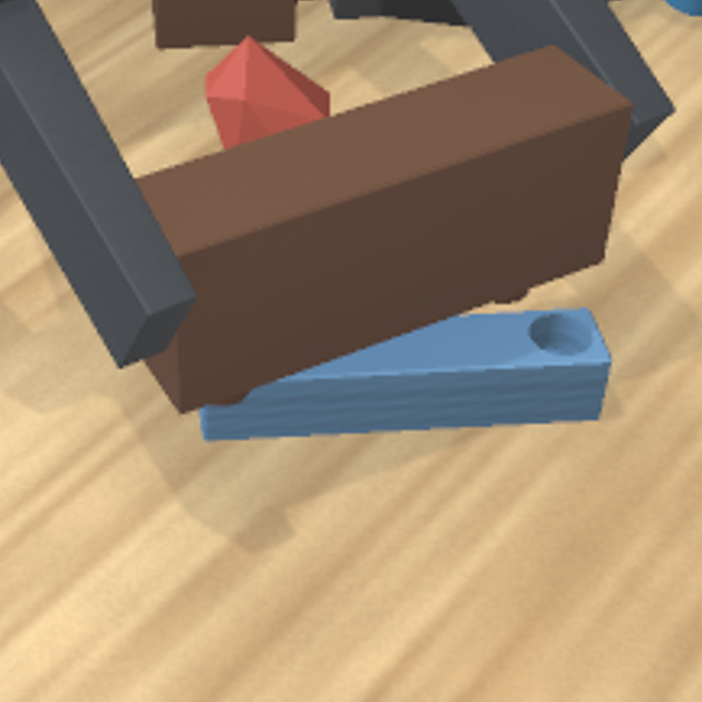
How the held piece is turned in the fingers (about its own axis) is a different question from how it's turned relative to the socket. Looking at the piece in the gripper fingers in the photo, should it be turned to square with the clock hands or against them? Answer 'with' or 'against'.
against
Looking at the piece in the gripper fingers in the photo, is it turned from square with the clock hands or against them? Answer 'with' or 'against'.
with
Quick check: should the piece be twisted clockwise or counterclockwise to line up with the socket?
clockwise
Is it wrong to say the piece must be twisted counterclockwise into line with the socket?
Yes
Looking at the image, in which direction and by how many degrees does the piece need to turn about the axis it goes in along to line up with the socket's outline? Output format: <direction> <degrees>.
clockwise 22
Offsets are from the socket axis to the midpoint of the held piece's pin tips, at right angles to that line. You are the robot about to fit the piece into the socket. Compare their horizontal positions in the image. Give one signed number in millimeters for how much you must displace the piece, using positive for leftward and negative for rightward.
-4.5 mm
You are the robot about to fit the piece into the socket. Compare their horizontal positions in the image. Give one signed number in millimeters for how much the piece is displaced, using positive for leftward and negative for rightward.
+4.5 mm
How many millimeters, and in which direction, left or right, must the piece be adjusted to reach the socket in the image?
4.5 mm, right
